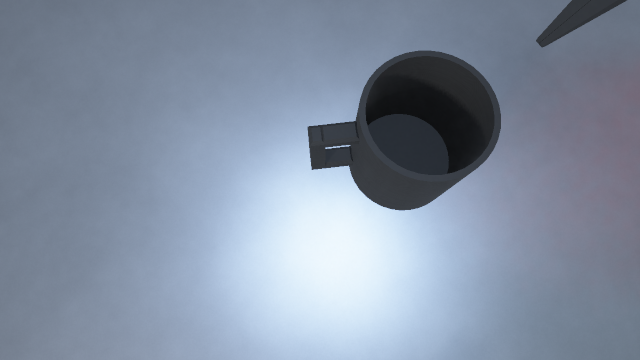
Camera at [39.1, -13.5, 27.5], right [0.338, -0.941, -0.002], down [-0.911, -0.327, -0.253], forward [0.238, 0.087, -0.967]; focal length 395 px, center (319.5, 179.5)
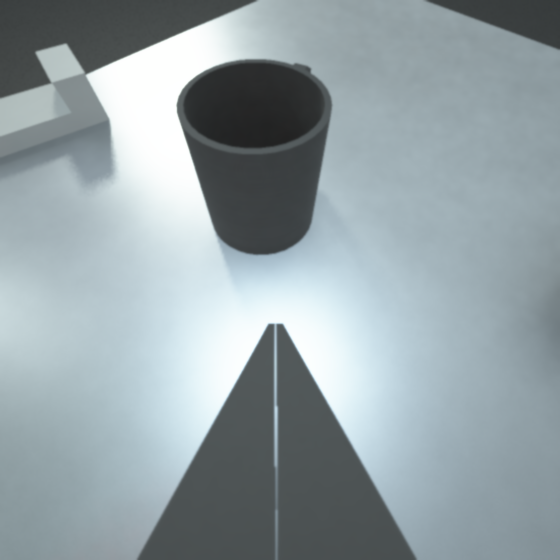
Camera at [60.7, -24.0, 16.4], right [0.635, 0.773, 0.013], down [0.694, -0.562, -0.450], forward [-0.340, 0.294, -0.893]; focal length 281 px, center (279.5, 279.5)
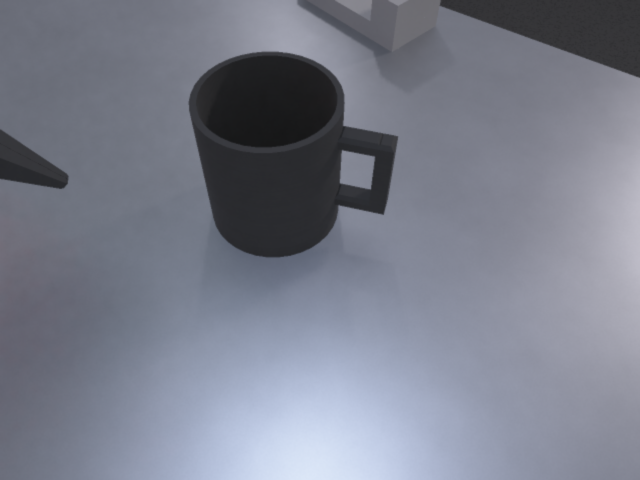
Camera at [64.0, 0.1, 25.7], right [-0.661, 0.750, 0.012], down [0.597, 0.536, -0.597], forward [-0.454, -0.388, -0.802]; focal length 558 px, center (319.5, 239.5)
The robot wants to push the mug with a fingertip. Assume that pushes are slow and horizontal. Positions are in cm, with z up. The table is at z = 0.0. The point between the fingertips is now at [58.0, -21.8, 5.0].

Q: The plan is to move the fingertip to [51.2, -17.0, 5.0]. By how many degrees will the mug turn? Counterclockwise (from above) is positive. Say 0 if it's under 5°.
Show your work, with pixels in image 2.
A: The push goes from [275, 327] to [265, 182].
In image 2, it goes mostly up.
The center of mass is at [263, 169]. Projected to the push's height, it's at [262, 149].
The push's line passes through the center of mass.
Pushing up, through the center of mass, slides it with almost no turn.
Answer: 0

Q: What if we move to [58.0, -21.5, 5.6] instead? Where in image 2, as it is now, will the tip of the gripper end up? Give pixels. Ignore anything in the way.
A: [281, 318]

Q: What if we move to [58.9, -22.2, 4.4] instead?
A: [281, 355]

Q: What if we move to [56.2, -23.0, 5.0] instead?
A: [227, 314]

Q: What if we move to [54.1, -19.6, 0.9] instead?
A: [262, 279]

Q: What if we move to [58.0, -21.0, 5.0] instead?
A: [289, 316]

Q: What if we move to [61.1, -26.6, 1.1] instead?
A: [235, 468]

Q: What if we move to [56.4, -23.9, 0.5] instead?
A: [228, 353]
